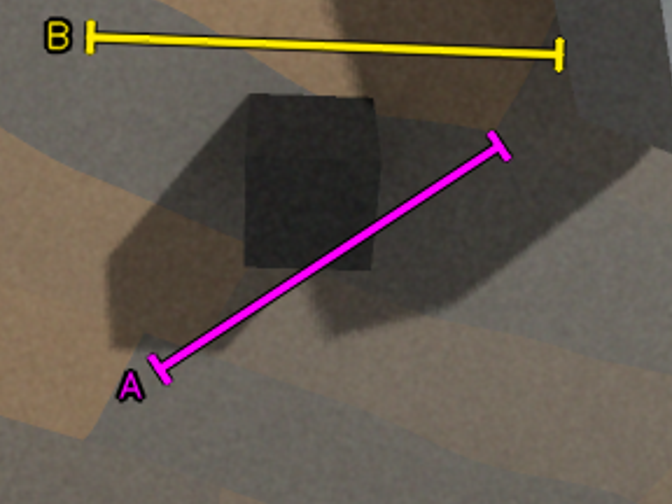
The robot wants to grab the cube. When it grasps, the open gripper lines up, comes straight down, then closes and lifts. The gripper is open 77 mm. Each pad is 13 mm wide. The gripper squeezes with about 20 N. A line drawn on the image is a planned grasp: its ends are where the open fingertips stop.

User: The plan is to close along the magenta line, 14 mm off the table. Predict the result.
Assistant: It slips out as the fingers close.
